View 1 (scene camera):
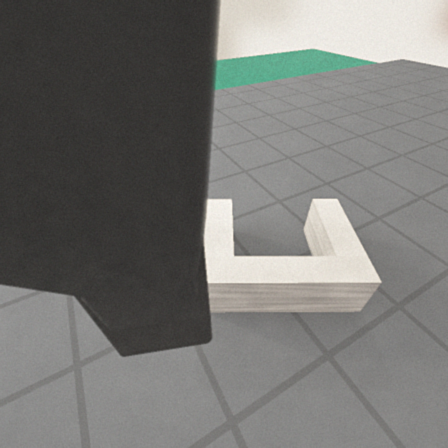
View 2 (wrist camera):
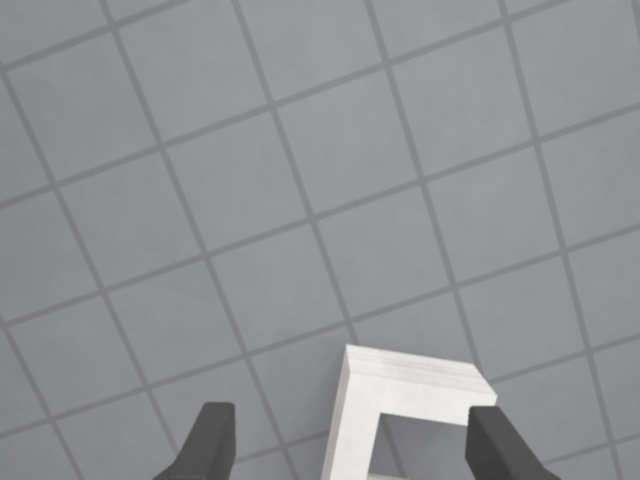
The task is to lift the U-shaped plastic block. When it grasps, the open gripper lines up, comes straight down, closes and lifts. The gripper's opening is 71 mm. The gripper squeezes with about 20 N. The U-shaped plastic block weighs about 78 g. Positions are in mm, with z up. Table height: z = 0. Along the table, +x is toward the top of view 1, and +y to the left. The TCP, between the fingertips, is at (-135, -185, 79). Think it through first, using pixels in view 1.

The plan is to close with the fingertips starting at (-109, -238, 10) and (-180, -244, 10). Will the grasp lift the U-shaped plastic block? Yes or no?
Open fingertips: (282, 270) and (326, 419)
Their height above the table: 10 mm
Way in: clear.
The fingers overlap it by 19 mm from their tips.
Width at the pads: 16 mm
Once gripped, the pads press on it head-on.
Weight: about 78 g
Center of mass: (278, 259), 17 mm horizontally from the middle of where it's gripped
The pads can hold that.
Answer: Yes
